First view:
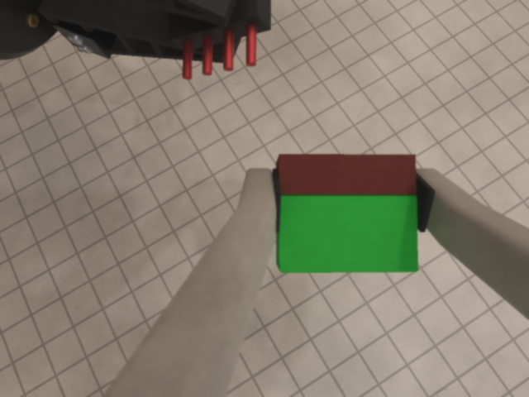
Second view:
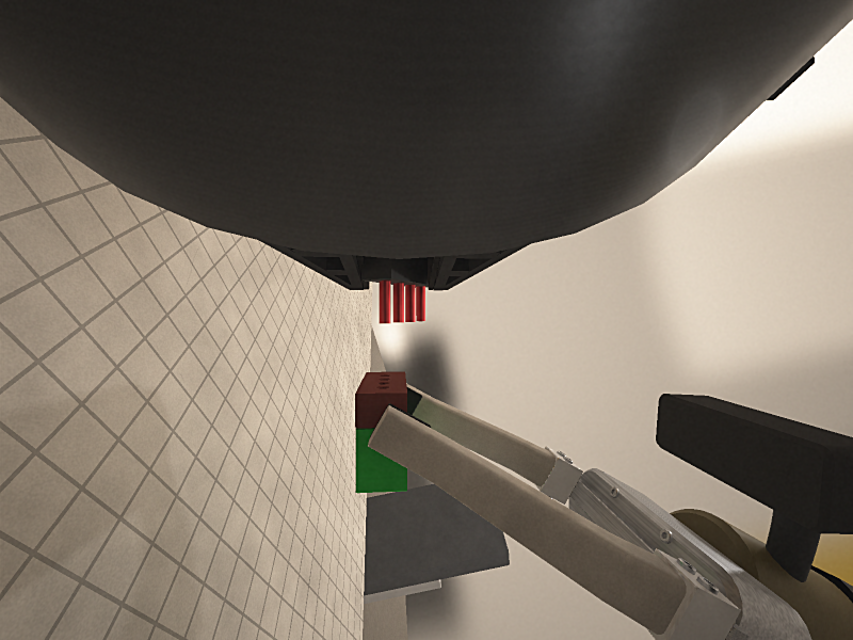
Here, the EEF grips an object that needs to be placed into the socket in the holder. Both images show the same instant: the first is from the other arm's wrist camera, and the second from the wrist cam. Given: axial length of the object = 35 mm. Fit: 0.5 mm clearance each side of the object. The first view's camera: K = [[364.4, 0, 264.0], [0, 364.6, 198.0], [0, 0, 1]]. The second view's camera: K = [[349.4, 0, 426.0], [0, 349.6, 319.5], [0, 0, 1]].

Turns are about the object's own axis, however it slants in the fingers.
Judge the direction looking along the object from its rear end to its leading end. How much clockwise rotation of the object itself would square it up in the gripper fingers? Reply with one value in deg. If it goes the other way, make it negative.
-28

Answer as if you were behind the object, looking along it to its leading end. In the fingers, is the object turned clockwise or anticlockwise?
clockwise
